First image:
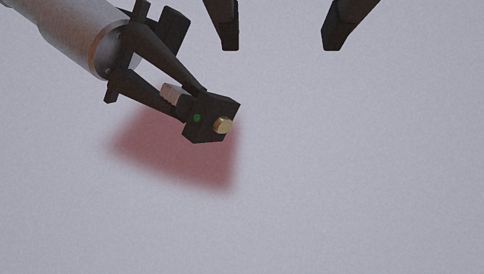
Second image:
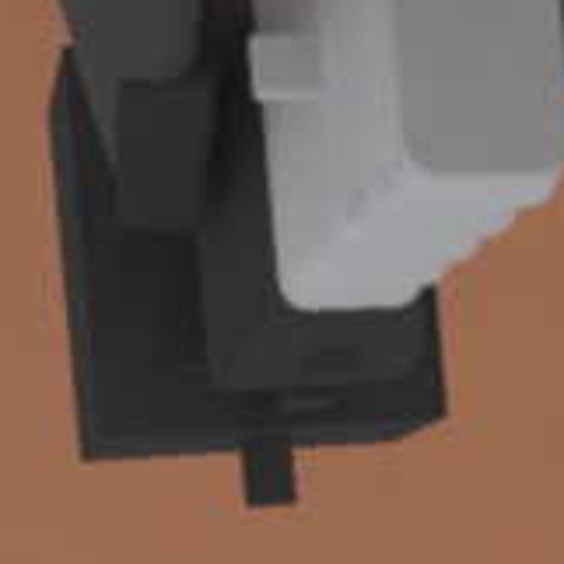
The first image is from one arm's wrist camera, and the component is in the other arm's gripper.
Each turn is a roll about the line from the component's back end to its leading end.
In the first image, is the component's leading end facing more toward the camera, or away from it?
toward

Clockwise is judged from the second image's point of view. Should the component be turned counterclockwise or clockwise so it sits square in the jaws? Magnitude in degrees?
clockwise, 5°
